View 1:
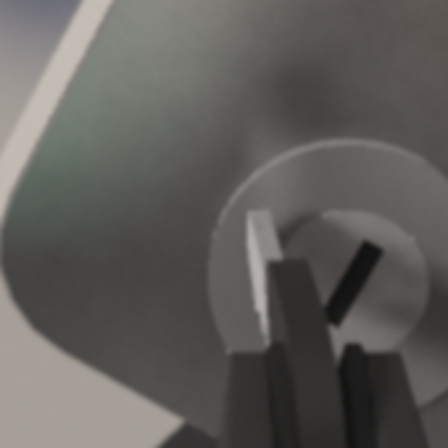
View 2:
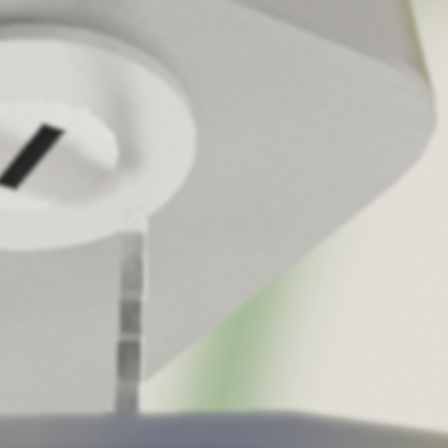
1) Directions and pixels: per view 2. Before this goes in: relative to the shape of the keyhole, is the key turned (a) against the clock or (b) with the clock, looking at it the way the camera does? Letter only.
a
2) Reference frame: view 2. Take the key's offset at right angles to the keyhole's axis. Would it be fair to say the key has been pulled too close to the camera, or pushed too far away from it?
pushed
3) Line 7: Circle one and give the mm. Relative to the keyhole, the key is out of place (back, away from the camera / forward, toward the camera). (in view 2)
Back, away from the camera, 5.6 mm
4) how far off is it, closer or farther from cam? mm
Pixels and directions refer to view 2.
farther, 5.6 mm
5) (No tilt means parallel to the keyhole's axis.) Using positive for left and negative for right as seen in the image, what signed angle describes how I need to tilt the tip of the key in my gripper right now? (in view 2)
6°
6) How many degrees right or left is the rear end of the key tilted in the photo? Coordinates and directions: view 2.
6° left.
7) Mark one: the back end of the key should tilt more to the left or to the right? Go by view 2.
right
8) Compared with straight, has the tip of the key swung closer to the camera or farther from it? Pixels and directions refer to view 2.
farther
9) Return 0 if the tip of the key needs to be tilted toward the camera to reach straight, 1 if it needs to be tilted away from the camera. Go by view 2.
0
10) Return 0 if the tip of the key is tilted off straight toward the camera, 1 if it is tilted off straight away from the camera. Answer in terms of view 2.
1
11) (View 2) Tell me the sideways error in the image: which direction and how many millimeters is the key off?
Right, 8.8 mm
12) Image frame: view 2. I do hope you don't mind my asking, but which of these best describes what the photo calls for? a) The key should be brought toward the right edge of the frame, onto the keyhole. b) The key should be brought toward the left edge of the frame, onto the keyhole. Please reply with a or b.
b
